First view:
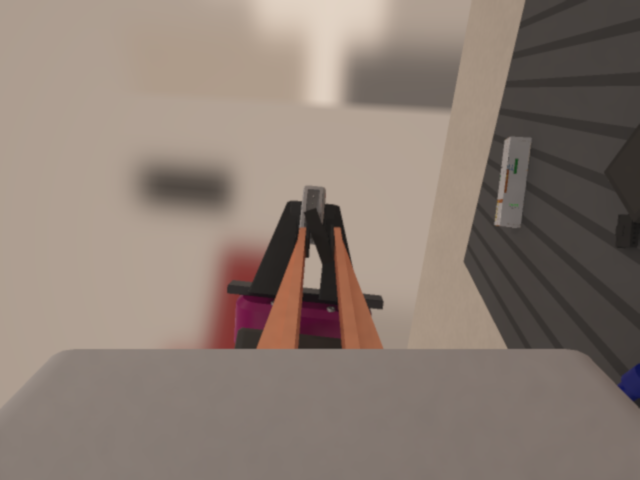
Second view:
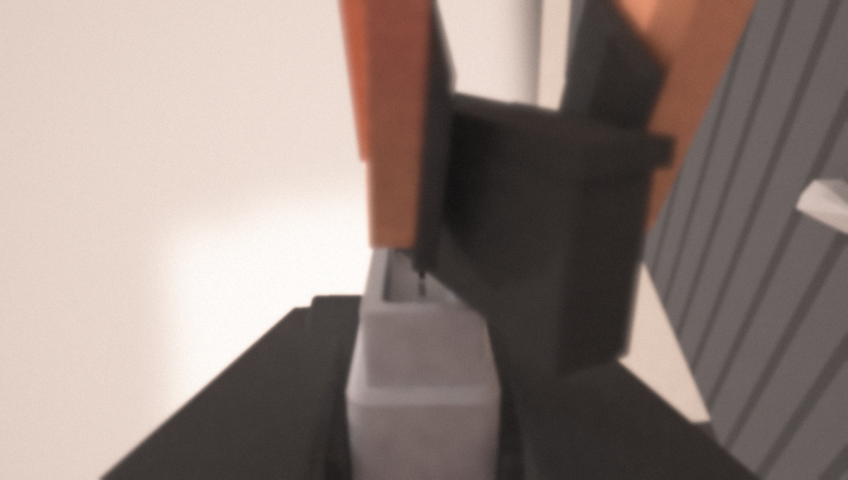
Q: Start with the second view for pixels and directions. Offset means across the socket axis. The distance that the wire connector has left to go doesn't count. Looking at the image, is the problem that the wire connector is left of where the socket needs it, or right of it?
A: It's right of it.
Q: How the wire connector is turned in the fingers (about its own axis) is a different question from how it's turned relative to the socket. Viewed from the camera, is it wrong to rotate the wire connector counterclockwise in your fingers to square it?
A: Yes
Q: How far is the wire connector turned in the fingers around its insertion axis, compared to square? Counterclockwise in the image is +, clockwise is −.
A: 20°
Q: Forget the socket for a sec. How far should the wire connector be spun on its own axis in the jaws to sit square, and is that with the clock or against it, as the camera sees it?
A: 20 degrees with the clock
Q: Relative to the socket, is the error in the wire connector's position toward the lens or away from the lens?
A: Toward the lens
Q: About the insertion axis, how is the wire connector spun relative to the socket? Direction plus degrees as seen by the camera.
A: CCW 25°
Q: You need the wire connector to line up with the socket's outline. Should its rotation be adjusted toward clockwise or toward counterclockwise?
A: It should be adjusted toward clockwise.
